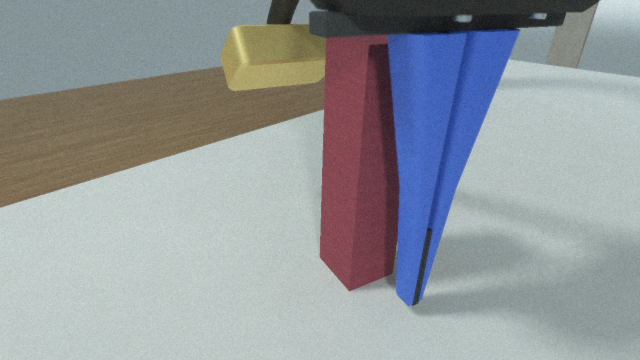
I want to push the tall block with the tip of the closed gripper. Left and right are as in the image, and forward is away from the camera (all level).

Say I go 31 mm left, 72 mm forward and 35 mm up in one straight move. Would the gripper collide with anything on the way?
Yes
